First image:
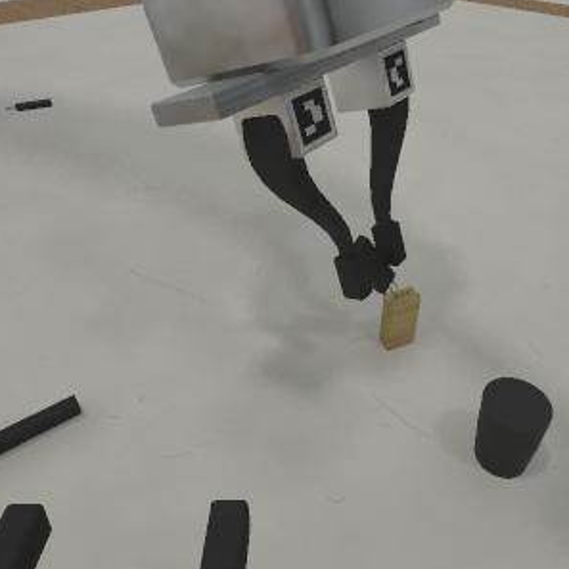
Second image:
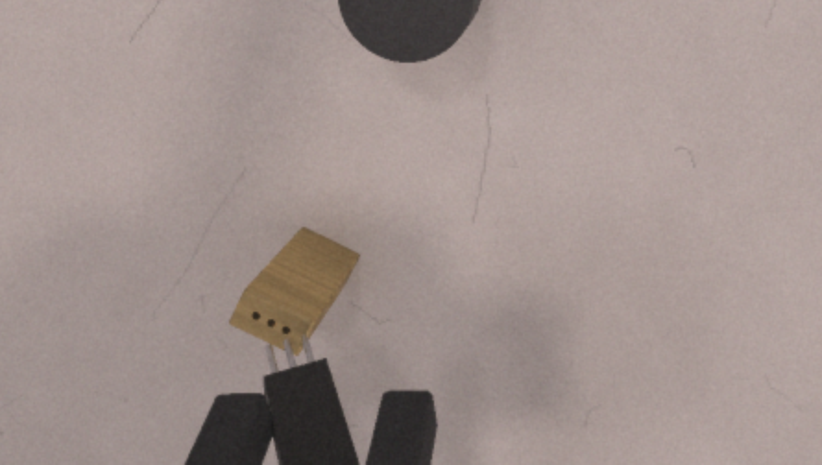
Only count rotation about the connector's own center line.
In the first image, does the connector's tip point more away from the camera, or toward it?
away

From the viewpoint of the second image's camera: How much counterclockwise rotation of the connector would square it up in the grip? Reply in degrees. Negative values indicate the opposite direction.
+9

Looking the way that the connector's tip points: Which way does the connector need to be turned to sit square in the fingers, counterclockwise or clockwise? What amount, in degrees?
counterclockwise, 9°

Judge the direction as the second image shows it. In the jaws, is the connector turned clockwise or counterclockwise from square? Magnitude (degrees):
clockwise, 9°
